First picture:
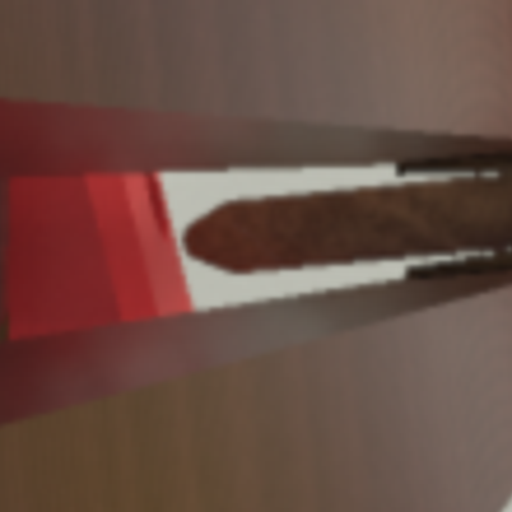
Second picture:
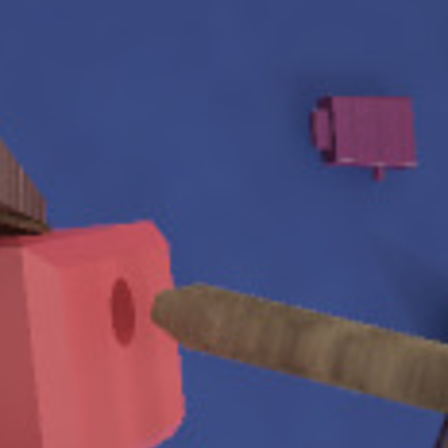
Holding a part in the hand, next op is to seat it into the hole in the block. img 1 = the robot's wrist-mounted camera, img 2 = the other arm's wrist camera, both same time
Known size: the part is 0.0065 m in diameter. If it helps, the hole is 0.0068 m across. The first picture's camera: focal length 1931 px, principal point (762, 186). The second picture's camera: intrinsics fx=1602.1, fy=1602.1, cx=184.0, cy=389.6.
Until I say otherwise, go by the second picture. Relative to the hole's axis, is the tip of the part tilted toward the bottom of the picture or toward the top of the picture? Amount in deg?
18° up
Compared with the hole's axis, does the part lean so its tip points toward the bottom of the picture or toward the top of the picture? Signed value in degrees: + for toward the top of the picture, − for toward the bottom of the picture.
+18
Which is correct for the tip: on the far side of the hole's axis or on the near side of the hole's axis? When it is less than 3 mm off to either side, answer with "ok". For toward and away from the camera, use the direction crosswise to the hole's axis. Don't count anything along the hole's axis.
Far side
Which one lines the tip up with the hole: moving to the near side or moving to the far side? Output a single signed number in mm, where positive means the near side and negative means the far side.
+3.9
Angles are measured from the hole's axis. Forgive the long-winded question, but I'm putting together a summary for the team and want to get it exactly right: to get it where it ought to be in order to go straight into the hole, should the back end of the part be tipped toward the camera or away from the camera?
Toward
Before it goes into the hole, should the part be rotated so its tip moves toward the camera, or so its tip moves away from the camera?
It should be rotated so its tip moves away from the camera.
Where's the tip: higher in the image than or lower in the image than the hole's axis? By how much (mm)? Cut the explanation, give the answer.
0.4 mm higher
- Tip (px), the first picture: (190, 241)
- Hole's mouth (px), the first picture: (156, 203)
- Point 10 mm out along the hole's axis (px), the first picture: (272, 175)
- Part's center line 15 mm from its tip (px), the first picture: (354, 225)
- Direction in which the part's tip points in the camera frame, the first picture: [-0.98, 0.09, 0.18]
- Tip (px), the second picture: (154, 306)
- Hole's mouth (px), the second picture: (123, 313)
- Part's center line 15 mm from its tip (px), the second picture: (303, 343)
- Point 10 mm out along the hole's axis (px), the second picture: (223, 306)
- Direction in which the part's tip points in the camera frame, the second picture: [-0.96, -0.25, 0.12]
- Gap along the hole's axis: 1.9 mm
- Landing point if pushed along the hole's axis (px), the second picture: (135, 307)
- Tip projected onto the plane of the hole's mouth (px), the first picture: (168, 246)
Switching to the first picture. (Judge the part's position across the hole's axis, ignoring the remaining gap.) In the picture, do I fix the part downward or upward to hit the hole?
Fix it upward in the picture.
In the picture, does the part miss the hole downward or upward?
It misses downward in the picture.
